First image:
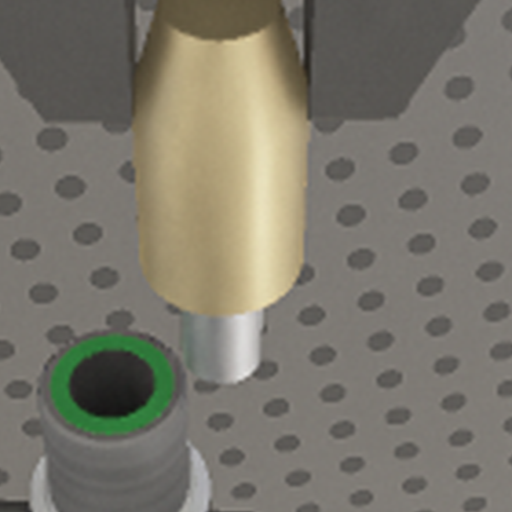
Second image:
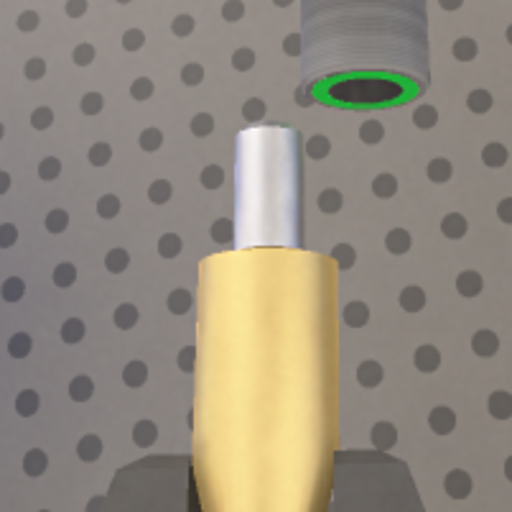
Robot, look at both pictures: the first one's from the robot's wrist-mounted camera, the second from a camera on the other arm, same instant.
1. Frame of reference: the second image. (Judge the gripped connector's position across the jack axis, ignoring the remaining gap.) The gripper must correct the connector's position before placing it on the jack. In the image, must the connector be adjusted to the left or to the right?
To the right

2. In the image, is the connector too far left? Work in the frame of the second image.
Yes

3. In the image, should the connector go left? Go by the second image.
No
